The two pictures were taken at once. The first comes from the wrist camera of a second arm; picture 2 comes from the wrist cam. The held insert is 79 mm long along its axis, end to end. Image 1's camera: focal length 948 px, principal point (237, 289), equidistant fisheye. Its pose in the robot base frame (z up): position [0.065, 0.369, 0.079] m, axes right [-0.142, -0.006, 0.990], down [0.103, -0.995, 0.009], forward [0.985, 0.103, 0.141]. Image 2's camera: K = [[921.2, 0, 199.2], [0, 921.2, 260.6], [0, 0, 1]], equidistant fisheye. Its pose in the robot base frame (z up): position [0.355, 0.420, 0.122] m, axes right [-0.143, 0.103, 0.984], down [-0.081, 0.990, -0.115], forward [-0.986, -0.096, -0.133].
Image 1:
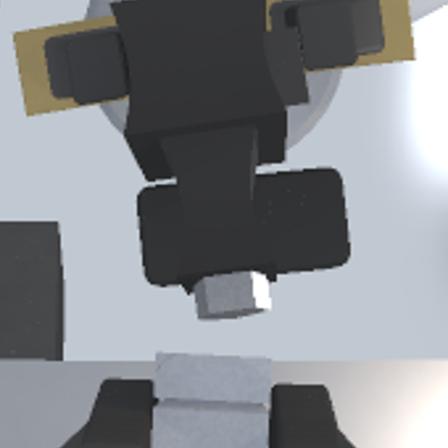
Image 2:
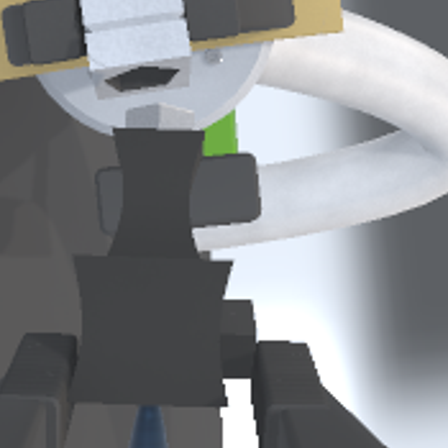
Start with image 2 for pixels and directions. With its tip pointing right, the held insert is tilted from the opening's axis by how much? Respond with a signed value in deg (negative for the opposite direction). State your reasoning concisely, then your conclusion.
Tip at (160, 113)
50 mm back along its center line: (149, 416)
If it were straight, that would be at (208, 412)
The difference has a component of 59.0 px left
At about 6.23 px/mm, that's 59.0 / 6.23 = 9.5 mm
Its back end leans asin(9.5 / 50) = 11° that way, so its tip points right
Answer: 11
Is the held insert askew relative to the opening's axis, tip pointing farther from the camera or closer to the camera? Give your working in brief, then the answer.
If it were straight, the held insert would be seen about 75° from end-on
It's seen about 73° from end-on
Its back end leans 75 - 73 = 2° closer to the camera, so its tip points farther from the camera
Answer: Farther
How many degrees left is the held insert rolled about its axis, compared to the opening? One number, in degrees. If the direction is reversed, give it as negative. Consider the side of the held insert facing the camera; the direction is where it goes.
0
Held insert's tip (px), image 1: (234, 314)
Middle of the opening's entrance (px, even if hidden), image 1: (217, 357)
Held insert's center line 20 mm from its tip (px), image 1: (216, 188)
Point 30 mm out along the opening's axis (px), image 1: (228, 163)
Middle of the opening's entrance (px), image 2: (142, 78)
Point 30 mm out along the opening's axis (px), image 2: (169, 252)
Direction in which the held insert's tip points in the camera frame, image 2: [0.03, -0.99, 0.15]
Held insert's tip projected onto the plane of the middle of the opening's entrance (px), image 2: (154, 75)
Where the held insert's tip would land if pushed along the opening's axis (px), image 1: (231, 358)
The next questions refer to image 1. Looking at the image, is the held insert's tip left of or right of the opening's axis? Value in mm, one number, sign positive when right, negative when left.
2.2
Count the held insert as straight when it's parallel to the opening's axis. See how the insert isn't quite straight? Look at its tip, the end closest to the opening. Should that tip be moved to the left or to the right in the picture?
Left
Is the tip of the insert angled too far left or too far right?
Too far right
